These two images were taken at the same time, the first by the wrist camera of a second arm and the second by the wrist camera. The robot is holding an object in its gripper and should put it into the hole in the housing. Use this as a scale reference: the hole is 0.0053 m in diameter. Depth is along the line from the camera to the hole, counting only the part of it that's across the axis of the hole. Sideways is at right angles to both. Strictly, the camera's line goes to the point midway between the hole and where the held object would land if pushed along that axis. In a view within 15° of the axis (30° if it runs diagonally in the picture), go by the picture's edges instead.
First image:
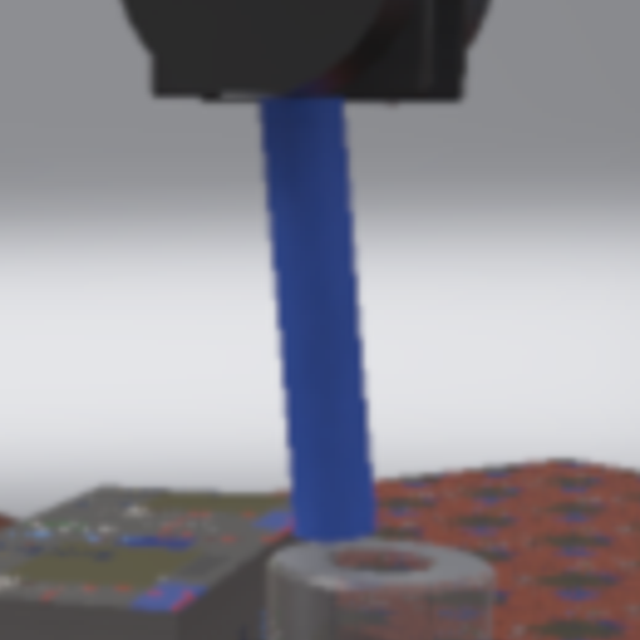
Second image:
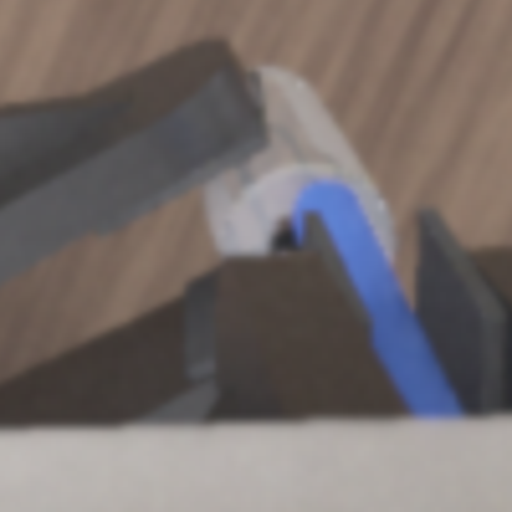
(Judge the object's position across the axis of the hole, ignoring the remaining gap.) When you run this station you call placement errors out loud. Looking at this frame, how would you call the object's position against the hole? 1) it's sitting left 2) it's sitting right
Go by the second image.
2
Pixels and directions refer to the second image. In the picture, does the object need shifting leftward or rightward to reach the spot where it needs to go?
It needs shifting leftward.
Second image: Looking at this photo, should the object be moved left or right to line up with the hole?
It should be moved left.
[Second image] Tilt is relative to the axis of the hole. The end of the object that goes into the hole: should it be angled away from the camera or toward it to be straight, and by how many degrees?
Toward the camera, 5.5°
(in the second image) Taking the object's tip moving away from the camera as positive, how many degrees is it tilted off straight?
5.5°
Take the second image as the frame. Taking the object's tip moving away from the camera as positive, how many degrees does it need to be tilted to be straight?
-5.5°
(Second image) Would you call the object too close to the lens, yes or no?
Yes
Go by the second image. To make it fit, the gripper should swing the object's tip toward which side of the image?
Left
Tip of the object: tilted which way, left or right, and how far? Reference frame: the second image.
1.7° to the right
